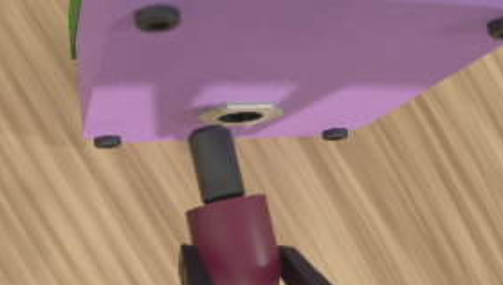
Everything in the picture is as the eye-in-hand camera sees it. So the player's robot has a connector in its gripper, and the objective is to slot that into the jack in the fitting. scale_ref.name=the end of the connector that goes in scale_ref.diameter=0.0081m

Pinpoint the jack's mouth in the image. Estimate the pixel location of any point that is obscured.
x=240, y=117
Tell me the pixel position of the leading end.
x=207, y=128
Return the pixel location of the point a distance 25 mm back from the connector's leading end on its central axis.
x=238, y=264
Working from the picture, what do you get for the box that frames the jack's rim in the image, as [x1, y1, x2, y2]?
[217, 111, 263, 122]
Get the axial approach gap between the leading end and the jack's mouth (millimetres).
3.3 mm
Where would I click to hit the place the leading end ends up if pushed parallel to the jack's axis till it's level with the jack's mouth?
x=205, y=110
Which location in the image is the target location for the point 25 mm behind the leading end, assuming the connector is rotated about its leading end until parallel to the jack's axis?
x=219, y=266
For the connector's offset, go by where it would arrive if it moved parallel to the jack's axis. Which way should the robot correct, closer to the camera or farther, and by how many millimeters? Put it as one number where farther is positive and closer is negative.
+7.4 mm
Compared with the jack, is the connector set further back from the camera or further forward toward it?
Further forward
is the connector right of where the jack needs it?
no
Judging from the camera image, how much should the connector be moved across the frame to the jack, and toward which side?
6.3 mm toward the right
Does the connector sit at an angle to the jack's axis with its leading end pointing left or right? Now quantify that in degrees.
Left, 8 degrees
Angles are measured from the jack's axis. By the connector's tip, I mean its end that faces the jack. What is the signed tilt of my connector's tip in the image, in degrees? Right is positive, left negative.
-8°
